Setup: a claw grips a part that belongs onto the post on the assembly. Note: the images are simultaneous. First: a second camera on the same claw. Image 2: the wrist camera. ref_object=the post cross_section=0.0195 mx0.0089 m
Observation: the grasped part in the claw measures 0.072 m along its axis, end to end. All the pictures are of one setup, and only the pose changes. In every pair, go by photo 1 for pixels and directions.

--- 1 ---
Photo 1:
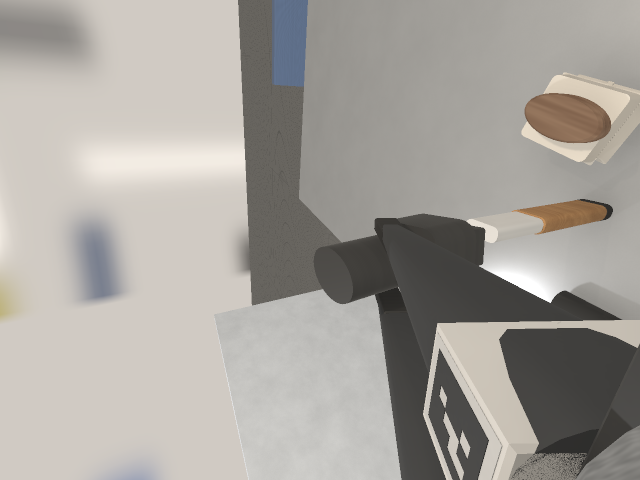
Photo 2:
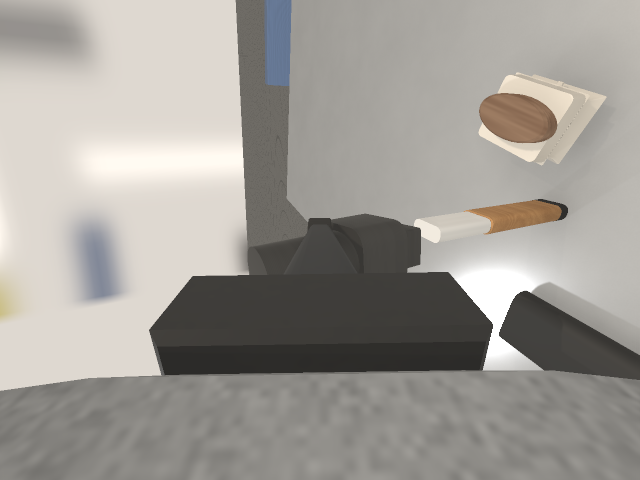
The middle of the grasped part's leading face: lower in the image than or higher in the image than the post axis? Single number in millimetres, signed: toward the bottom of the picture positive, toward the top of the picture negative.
3
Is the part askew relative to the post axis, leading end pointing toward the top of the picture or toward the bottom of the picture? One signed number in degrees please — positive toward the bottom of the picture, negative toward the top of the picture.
-3
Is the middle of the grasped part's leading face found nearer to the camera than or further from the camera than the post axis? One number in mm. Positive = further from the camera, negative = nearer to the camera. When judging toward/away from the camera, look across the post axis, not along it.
-2
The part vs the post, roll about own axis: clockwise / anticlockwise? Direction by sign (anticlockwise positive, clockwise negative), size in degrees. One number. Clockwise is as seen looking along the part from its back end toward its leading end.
10
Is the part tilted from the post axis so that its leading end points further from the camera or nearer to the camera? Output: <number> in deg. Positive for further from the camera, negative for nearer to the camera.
2

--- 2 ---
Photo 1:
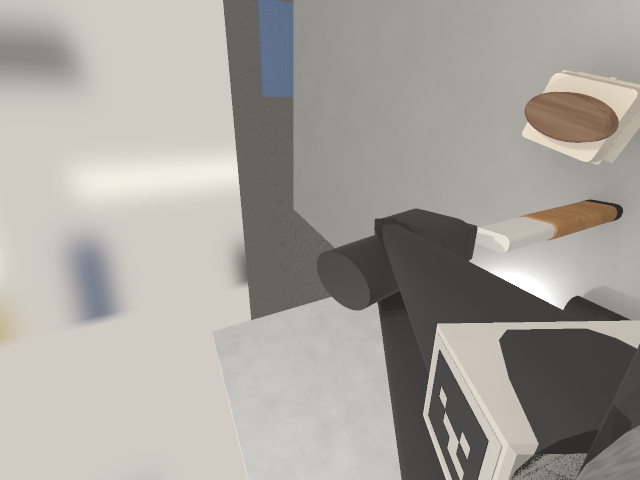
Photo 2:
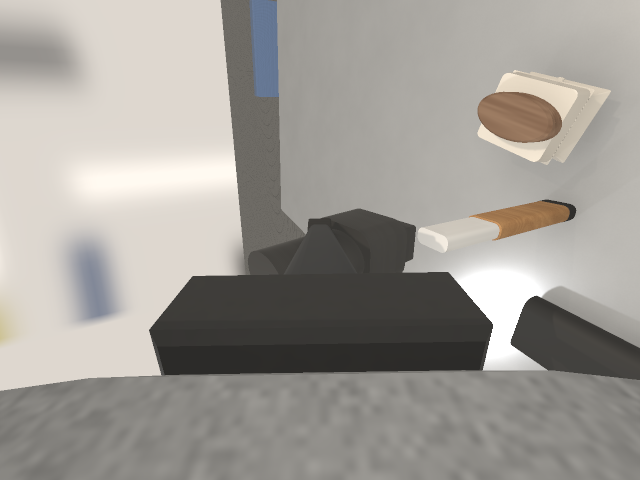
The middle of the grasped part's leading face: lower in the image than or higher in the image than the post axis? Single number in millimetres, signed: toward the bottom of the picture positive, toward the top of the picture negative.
-7
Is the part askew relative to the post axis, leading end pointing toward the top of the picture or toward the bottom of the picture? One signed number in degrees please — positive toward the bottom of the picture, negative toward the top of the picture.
-6
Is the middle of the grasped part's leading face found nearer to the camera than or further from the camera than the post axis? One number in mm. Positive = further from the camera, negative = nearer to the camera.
11
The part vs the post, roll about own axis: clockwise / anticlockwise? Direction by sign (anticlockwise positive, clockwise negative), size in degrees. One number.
0
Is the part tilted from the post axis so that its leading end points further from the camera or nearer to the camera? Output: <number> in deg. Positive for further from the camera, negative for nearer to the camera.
8

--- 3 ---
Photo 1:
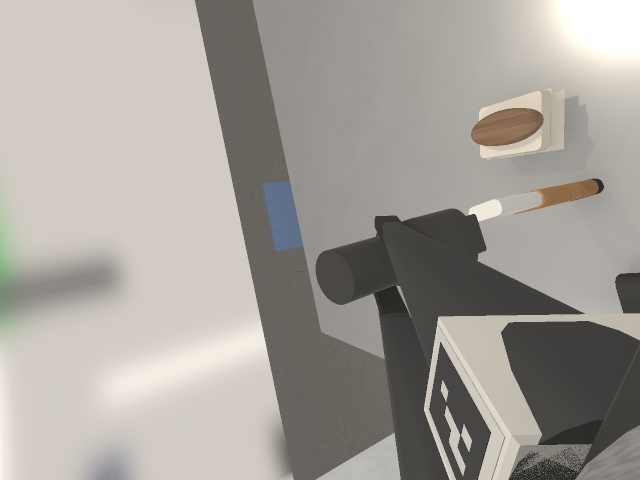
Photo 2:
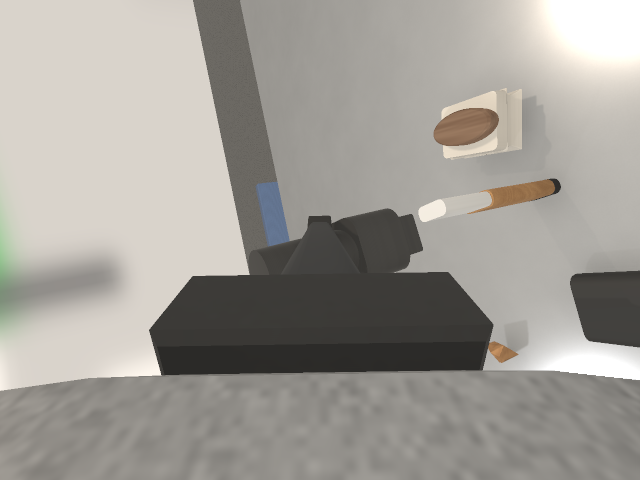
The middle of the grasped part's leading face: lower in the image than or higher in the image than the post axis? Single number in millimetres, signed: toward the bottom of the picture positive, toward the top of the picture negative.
10
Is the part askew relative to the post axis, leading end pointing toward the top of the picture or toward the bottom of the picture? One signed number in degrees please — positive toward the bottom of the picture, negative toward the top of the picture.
-2
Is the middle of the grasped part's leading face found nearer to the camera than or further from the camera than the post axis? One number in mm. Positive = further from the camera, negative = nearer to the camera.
-1
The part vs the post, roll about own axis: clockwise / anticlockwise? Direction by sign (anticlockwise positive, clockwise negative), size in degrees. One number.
-3
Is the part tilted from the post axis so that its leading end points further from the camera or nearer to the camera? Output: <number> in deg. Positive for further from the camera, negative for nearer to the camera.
0

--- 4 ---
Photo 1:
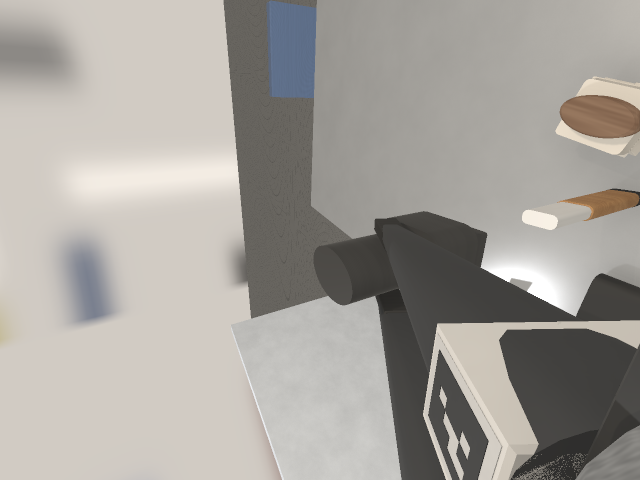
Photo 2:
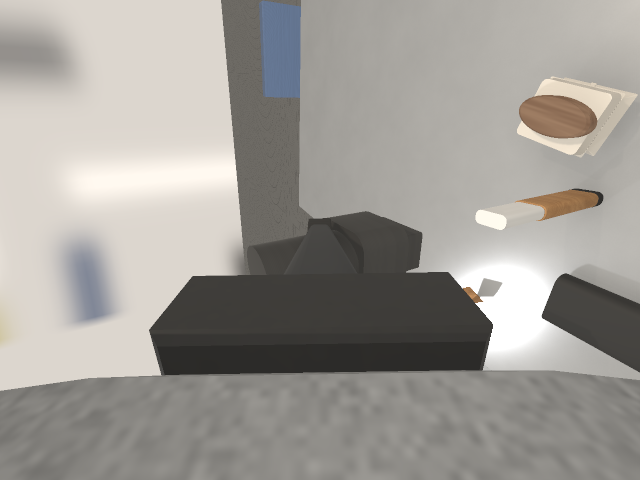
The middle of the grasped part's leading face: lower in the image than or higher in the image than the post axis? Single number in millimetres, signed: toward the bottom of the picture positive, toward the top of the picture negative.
0
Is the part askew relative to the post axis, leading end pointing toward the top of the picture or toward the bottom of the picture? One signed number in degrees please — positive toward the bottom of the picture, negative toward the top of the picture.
0
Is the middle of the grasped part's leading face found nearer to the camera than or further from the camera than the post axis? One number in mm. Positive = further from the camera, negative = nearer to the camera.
0
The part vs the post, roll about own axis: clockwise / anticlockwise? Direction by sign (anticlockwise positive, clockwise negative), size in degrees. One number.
0
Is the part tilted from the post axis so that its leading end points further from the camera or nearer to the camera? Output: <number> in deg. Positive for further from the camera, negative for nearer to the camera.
0
